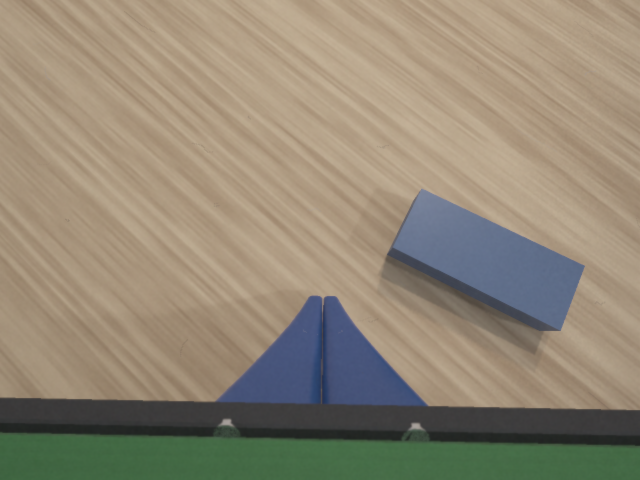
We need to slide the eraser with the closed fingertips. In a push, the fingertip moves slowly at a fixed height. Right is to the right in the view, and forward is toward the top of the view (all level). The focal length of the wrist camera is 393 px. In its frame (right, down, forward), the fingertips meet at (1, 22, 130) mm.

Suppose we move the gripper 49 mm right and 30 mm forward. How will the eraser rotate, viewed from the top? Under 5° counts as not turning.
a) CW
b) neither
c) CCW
a

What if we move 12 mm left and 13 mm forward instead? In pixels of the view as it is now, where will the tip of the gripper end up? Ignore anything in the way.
(286, 266)

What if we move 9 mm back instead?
(322, 333)
